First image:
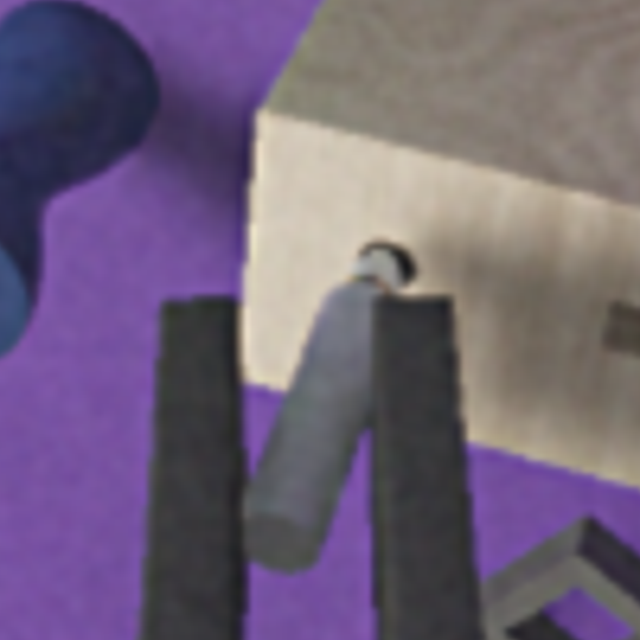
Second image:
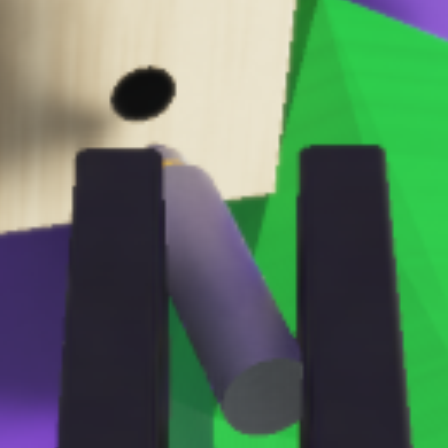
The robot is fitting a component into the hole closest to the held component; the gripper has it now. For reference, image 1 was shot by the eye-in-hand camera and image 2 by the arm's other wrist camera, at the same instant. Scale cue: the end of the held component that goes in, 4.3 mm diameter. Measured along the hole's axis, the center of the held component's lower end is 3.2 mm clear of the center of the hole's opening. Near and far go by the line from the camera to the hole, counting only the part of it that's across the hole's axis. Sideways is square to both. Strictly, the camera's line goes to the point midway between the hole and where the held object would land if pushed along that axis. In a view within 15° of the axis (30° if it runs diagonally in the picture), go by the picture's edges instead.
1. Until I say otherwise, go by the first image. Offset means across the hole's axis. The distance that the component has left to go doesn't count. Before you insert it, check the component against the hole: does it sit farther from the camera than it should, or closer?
Closer
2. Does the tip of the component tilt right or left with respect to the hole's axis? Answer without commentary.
left
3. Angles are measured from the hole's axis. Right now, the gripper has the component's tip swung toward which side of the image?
Left
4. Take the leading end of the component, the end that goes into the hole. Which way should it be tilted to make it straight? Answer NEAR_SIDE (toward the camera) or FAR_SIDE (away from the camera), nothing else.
FAR_SIDE
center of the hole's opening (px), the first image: (387, 265)
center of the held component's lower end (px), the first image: (381, 259)
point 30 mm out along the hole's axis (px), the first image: (271, 525)
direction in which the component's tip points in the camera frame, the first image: [0.29, -0.71, 0.65]
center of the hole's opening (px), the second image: (143, 94)
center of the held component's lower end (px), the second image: (152, 154)
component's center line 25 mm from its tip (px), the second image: (249, 356)
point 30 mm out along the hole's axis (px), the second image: (273, 353)
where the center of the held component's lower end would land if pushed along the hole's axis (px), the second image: (140, 129)
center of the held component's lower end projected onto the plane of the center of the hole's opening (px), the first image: (392, 234)
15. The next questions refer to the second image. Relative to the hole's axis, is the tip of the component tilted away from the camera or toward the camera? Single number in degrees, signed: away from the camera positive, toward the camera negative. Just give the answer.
4
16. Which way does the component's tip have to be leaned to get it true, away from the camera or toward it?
Toward
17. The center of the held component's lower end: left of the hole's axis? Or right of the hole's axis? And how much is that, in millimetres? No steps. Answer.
left, 1.4 mm
